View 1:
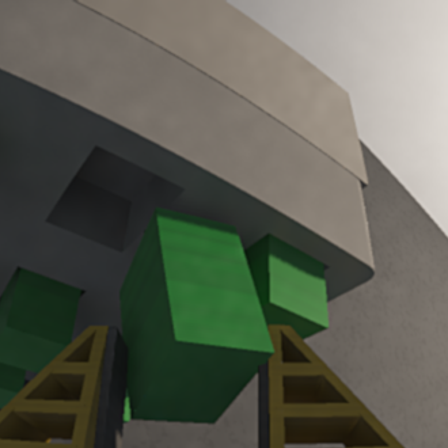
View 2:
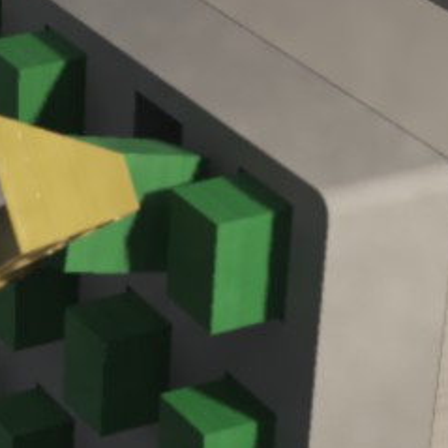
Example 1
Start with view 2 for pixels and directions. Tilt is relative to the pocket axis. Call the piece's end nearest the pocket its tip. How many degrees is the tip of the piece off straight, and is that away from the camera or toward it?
11.4°, away from the camera

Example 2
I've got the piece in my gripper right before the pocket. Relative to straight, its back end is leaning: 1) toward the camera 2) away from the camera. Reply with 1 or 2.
1

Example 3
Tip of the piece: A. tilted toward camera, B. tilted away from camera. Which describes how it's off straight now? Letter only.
B

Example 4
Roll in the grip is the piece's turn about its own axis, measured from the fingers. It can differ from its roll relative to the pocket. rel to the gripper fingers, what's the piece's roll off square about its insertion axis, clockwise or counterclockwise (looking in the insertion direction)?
clockwise

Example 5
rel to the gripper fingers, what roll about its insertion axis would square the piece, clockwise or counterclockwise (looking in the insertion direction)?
counterclockwise

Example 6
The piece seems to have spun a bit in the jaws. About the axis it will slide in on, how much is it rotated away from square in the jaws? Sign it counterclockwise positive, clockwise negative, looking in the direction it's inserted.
-28.4°

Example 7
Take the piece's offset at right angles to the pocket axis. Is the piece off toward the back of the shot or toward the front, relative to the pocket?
Toward the front

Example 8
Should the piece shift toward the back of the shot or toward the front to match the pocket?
Toward the back

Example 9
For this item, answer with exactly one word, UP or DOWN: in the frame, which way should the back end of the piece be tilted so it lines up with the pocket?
DOWN

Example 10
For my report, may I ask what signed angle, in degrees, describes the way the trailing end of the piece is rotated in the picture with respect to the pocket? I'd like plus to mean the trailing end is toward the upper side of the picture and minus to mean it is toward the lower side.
+11.5°

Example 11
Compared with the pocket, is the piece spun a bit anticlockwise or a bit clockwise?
anticlockwise

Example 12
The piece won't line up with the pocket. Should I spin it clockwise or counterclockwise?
Spin it 10.9° clockwise.

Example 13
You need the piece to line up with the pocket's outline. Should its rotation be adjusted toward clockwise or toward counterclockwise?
It should be adjusted toward clockwise.

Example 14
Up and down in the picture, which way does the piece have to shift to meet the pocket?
Up

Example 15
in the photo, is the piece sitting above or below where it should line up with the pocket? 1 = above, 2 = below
2
